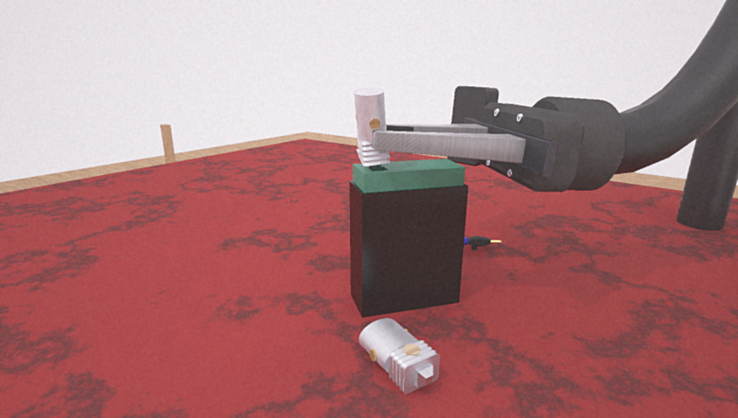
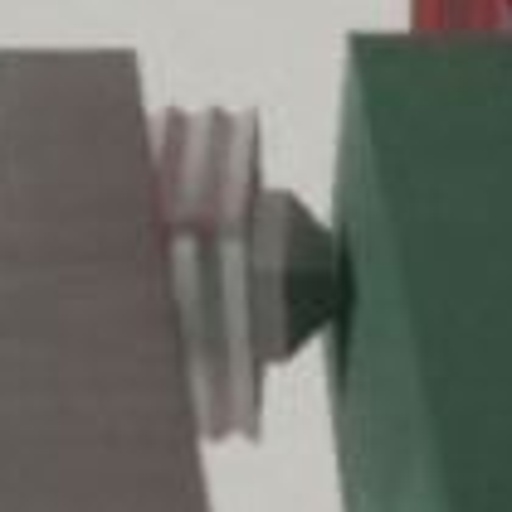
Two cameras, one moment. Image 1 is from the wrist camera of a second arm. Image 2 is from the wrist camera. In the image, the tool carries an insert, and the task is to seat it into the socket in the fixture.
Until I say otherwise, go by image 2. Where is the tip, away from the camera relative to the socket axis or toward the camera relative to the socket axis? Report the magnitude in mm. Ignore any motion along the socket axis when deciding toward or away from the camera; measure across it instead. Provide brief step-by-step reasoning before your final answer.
Image 2: tip at [333, 276], socket at [342, 307]
Image 1: tip at [374, 167], socket at [378, 168]
Let g be the gap along the axis, d the offset away from image 2's camera, and s the offset downward in image 2
s ≈ -2.5 mm
In image 2 it looks 0.7 mm out along the axis: 0.99 g + 0.12 d = 0.7
In image 1 it looks -2.5 mm across the axis (right is positive): -0.61 d + 0.79 s = -2.5
Solving: g = 0.6 mm, d = 0.9 mm
Answer: Away, 0.9 mm
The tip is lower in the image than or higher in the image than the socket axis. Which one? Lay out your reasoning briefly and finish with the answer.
Tip at [333, 276], socket at [342, 307]
Gap along the axis ≈ 0.6 mm
Pushed straight in, it lands at [341, 276]
Its miss has a component of 30.7 px up in the image
Scale that way ≈ 12.21 px/mm
Offset = 30.7 / 12.21 = 2.5 mm
Answer: Higher
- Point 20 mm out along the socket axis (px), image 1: [378, 139]
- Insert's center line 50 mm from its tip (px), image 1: [368, 92]
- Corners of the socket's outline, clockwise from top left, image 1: [367, 167], [383, 166], [388, 170], [372, 171]
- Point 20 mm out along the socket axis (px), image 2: [95, 301]
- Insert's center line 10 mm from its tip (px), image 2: [211, 275]
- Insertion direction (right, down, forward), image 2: [1.00, 0.02, -0.06]
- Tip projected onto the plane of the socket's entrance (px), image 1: [374, 168]
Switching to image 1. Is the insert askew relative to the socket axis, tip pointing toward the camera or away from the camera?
Away
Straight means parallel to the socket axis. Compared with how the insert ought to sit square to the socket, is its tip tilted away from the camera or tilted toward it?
Away from the camera
